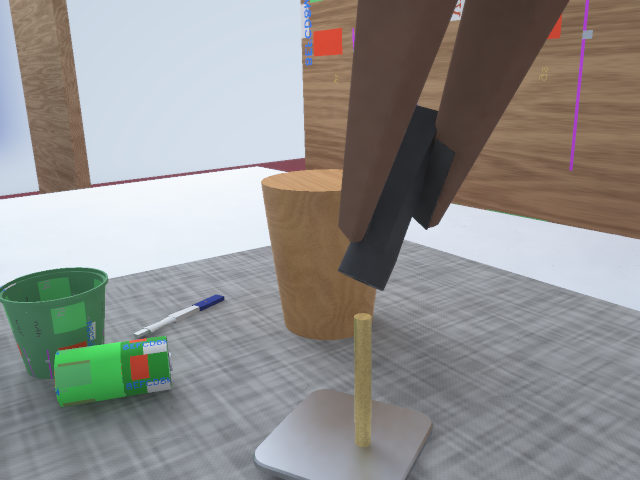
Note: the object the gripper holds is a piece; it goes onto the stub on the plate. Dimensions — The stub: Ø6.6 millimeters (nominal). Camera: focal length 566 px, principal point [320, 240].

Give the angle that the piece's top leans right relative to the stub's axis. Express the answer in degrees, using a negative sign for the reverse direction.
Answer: 24
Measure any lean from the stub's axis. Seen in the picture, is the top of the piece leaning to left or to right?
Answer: right
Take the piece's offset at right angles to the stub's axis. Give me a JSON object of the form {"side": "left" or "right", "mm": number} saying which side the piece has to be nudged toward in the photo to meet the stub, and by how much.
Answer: {"side": "right", "mm": 0.9}
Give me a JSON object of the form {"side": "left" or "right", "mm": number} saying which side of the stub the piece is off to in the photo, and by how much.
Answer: {"side": "left", "mm": 0.9}
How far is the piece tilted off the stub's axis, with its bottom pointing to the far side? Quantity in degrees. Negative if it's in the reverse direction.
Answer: -23
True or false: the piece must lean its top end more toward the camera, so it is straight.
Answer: True
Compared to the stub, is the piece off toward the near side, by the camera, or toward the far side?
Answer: Toward the near side, 1.4 mm.
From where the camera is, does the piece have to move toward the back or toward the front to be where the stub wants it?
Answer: back
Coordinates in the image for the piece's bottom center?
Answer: [360, 280]
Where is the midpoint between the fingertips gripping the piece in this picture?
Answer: [388, 228]
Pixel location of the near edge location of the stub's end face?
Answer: [362, 320]
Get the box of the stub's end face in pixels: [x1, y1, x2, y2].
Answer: [354, 313, 371, 320]
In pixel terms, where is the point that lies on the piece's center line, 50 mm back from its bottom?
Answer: [414, 159]
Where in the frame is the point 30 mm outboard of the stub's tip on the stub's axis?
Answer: [362, 240]
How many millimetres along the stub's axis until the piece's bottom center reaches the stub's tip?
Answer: 14.8 mm
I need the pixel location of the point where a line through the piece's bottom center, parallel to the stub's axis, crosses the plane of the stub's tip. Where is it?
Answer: [360, 318]
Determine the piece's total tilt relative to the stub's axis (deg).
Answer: 33°
